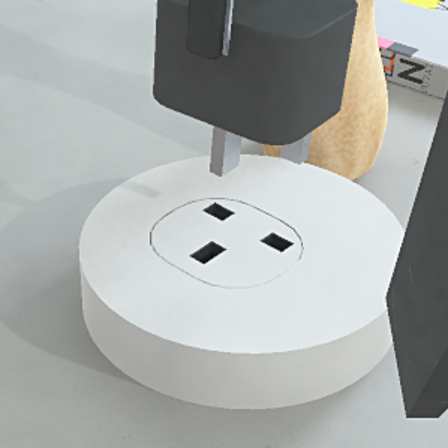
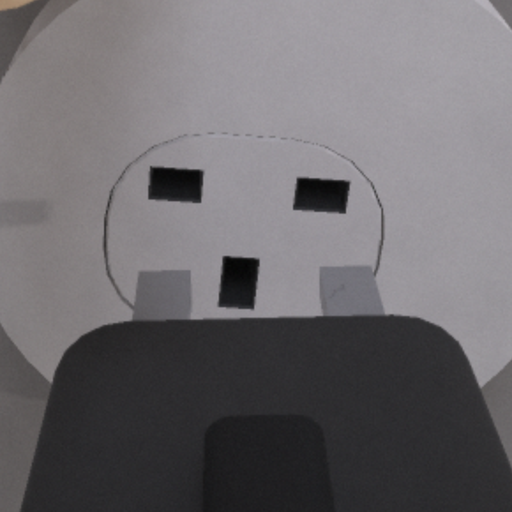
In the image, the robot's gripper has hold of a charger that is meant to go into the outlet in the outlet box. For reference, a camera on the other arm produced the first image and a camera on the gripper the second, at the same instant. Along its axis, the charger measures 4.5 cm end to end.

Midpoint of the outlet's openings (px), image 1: (225, 241)
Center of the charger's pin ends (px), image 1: (240, 159)
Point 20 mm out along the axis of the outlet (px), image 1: (228, 181)
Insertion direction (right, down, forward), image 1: [0.03, 0.73, 0.68]
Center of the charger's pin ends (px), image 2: (256, 345)
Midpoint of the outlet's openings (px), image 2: (243, 243)
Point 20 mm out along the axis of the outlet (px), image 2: (246, 333)
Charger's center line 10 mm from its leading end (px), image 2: (259, 401)
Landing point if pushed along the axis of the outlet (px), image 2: (250, 225)
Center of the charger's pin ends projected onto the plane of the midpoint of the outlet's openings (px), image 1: (235, 237)
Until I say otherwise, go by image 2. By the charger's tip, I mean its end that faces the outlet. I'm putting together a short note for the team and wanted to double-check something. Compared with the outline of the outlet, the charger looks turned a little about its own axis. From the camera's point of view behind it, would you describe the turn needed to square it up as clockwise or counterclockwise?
Clockwise
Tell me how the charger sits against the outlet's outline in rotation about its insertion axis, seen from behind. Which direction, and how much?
Counterclockwise, 6 degrees
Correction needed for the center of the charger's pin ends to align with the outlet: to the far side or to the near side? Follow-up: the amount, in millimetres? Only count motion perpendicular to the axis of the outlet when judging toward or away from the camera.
3.2 mm to the far side
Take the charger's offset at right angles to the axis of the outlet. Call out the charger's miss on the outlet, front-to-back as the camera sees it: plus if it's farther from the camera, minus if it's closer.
-3.2 mm
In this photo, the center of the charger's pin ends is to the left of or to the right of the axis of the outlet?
Right
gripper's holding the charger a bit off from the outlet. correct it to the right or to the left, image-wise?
to the left
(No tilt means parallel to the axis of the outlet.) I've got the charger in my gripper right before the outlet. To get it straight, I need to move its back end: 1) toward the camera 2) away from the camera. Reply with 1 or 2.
2
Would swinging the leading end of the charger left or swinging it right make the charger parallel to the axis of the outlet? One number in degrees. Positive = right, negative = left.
+1
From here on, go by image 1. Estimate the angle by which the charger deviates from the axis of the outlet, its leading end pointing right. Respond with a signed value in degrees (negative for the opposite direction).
-2
